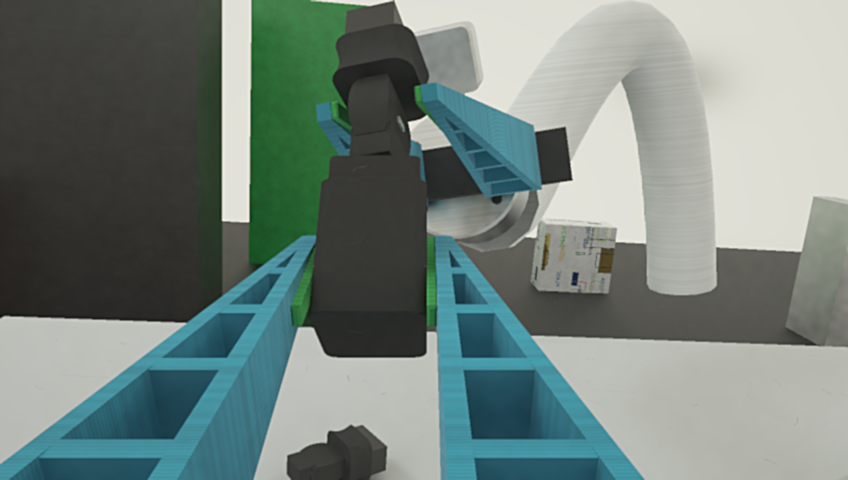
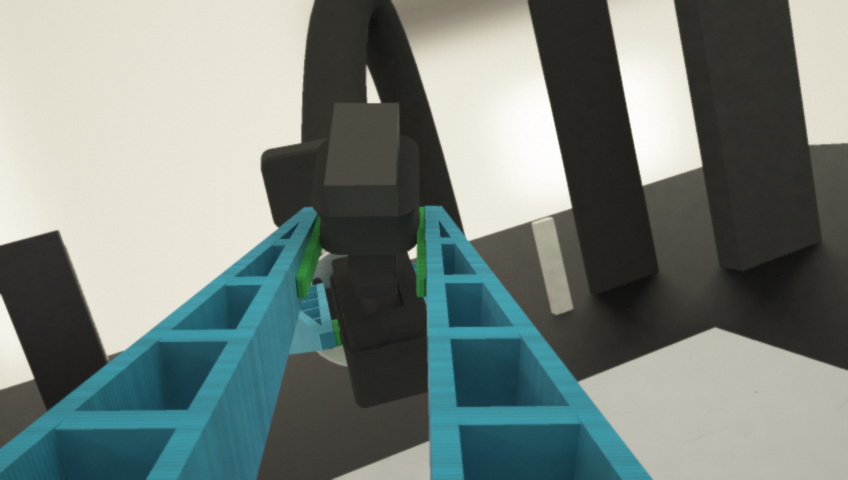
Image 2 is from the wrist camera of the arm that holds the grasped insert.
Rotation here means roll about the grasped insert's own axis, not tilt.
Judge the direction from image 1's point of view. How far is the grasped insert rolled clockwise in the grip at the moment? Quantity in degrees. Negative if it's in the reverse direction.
0
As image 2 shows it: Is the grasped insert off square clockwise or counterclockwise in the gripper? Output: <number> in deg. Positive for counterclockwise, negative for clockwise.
0
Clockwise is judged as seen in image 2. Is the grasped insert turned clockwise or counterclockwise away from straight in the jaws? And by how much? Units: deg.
0°
